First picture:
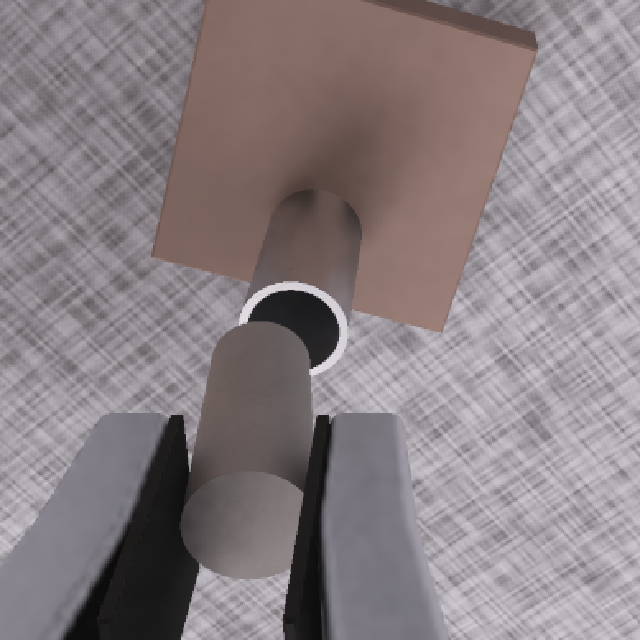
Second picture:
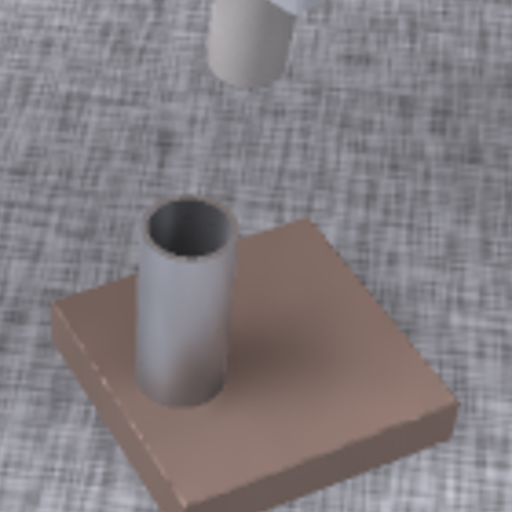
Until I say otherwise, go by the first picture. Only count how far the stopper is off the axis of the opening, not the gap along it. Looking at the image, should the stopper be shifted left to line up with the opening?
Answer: No
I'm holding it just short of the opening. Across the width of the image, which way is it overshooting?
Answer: To the left.
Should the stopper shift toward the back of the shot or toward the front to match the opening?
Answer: Toward the back
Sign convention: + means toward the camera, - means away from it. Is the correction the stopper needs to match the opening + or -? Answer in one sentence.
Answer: The correction is -.
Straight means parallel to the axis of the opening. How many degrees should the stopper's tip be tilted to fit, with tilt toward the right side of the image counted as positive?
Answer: 5°
